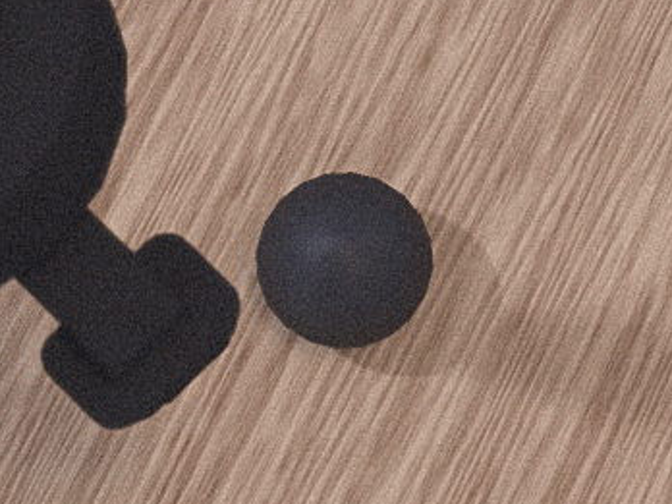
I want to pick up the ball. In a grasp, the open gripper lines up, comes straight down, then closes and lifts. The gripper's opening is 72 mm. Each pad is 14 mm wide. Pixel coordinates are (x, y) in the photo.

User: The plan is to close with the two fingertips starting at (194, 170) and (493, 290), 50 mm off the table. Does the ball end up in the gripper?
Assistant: No
